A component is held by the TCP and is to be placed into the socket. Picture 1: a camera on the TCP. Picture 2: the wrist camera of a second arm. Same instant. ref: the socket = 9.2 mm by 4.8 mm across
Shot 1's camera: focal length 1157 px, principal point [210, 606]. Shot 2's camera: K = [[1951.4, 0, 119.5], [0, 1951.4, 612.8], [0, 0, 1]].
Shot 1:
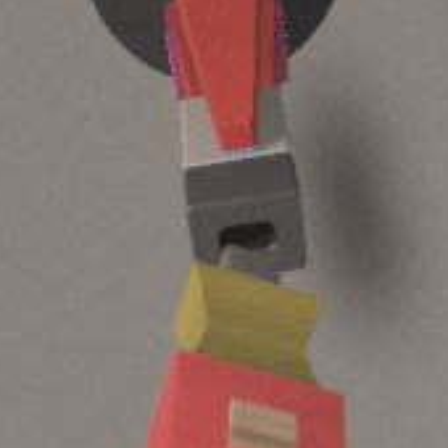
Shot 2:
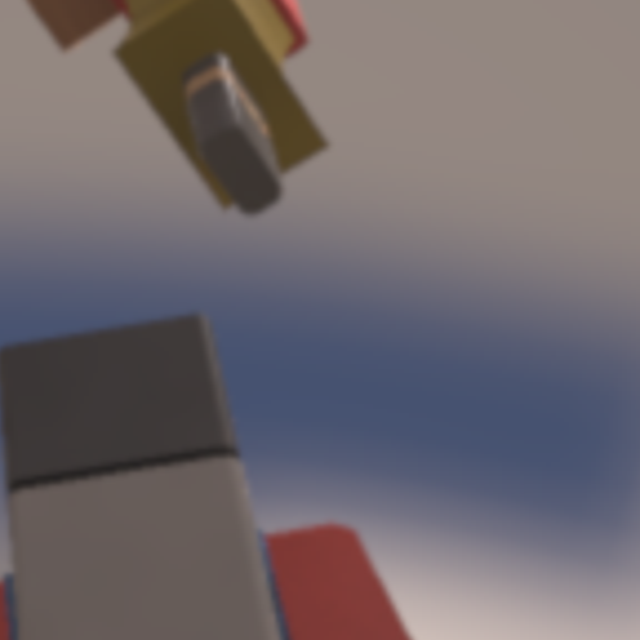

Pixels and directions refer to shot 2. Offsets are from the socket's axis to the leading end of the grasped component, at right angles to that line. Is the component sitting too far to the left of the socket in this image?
No
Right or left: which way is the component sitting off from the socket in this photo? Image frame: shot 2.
right
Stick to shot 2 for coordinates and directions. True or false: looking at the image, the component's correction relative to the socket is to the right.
False
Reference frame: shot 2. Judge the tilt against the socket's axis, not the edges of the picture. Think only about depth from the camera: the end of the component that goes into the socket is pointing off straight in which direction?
Toward the camera
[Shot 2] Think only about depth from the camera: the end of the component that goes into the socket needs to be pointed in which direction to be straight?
Away from the camera
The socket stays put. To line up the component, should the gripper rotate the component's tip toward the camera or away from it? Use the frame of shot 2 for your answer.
Rotate the tip 5° away from the camera.
